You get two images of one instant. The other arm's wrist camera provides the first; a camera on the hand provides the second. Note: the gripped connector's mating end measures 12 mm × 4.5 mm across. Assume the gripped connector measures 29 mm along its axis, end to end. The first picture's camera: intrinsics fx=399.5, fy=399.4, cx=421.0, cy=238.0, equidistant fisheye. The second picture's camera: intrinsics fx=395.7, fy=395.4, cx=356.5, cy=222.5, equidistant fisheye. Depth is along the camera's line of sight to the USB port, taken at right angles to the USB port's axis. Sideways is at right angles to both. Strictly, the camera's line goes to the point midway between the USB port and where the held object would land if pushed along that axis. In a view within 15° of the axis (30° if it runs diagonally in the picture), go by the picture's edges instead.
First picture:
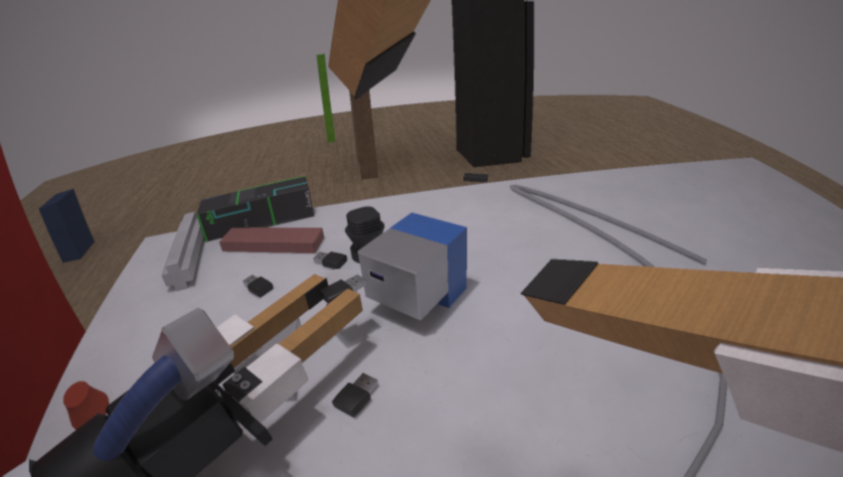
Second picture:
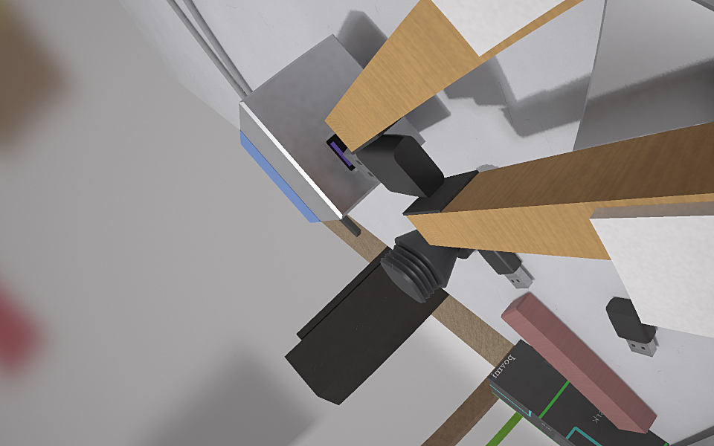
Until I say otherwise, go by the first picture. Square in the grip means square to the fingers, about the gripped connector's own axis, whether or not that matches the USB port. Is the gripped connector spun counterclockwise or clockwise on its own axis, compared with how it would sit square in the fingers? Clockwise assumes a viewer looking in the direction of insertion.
counterclockwise

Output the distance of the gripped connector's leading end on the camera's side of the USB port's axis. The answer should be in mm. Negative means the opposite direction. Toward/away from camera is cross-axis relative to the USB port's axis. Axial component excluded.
-2.8

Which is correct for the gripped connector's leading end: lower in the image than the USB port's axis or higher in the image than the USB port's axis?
higher

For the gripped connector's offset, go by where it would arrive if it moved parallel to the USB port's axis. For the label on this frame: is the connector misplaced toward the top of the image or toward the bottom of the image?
Top

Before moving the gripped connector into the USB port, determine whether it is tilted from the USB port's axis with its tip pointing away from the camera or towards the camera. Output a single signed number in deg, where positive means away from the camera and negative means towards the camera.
-15

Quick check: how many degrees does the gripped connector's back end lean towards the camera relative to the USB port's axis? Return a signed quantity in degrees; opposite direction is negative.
-15

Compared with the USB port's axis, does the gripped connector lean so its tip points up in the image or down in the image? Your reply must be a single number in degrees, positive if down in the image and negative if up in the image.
10

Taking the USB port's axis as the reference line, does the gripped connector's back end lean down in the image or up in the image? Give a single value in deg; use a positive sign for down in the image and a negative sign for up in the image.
-10

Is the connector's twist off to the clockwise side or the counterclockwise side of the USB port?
counterclockwise

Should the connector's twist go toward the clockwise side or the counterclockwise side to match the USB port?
clockwise
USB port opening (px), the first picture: (376, 276)
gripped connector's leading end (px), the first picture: (362, 279)
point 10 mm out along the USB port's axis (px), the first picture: (367, 283)
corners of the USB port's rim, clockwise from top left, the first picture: (369, 270), (383, 276), (384, 282), (370, 276)
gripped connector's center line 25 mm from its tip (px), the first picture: (331, 295)
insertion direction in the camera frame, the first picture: [0.56, -0.45, 0.69]
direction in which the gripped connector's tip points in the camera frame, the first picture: [0.78, -0.40, 0.48]
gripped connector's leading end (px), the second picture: (359, 161)
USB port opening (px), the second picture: (344, 151)
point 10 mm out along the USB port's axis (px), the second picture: (352, 145)
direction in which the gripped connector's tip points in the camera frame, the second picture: [-0.49, -0.17, 0.85]
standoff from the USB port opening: 9.0 mm
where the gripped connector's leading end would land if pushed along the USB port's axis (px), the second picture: (351, 166)
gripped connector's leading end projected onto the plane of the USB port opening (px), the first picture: (370, 272)
